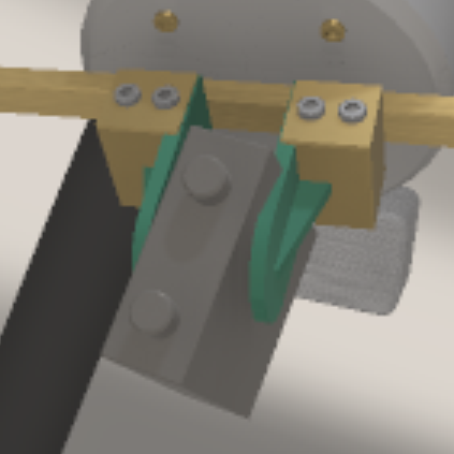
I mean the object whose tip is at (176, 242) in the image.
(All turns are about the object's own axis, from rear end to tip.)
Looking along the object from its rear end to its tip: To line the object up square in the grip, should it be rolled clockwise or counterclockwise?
Clockwise
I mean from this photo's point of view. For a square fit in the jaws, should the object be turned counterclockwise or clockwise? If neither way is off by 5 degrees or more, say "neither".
Counterclockwise
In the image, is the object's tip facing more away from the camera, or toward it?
Toward
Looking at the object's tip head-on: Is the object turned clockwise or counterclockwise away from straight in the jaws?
Clockwise
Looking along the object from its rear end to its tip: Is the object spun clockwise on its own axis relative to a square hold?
No
